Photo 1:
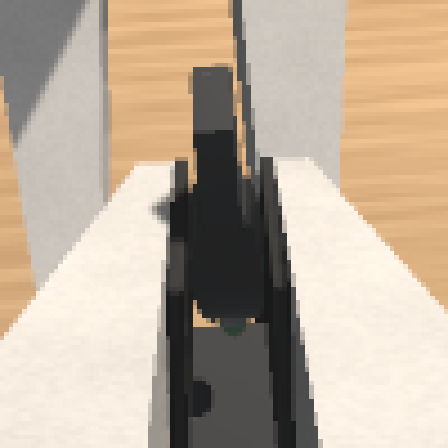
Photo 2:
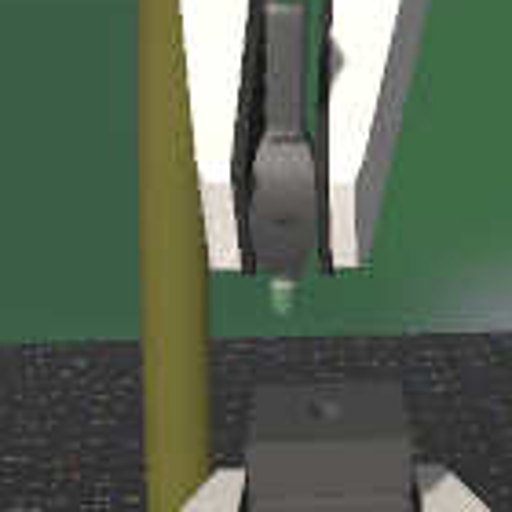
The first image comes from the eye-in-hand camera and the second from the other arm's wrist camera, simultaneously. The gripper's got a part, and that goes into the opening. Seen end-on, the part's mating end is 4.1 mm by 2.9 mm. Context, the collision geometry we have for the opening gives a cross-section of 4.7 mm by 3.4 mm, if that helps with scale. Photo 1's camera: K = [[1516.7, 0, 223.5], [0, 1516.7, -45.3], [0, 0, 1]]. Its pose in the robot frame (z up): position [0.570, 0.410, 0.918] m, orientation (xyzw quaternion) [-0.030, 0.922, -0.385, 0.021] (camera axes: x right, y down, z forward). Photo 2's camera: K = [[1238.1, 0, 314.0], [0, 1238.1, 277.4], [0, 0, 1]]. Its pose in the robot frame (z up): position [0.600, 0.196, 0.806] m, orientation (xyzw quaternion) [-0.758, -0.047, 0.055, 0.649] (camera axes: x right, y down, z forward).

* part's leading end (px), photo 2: [284, 312]
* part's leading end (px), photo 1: [234, 328]
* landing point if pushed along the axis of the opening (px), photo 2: [287, 411]
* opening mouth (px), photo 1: [194, 397]
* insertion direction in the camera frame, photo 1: [0.02, 0.78, 0.63]
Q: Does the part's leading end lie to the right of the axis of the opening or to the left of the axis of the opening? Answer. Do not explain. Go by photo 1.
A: right
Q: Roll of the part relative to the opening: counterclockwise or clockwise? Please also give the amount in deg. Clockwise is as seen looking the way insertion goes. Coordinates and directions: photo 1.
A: Can't tell exactly from this view: probably between 6 degrees clockwise and 26 degrees counterclockwise. A closer look or another angle would help.
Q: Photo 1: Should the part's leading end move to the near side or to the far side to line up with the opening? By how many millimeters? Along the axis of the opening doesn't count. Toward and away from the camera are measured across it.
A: near side, 0.2 mm
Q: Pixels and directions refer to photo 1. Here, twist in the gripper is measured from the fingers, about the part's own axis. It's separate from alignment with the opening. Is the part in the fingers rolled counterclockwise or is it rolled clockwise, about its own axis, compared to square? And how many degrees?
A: Unclear from this view: probably between 17 degrees clockwise and 15 degrees counterclockwise. I'd look again from closer, or from another side.
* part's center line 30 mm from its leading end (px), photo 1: [214, 120]
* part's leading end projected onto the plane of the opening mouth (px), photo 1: [235, 394]
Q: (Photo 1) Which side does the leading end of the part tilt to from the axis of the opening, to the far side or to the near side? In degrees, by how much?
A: 0 degrees
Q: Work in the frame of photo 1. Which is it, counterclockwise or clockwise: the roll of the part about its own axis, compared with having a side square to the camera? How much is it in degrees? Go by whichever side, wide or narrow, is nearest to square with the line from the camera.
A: Can't tell exactly from this view: somewhere between 15 degrees clockwise and 17 degrees counterclockwise. I'd look again from closer, or from another side.
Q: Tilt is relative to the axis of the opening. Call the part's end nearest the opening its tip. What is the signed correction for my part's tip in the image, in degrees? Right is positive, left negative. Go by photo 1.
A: -3°
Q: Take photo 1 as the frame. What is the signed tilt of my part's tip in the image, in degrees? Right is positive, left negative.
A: 3°
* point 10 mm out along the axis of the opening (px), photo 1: [191, 339]
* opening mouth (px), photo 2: [327, 410]
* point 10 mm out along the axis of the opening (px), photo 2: [325, 323]
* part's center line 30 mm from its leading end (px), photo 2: [287, 31]
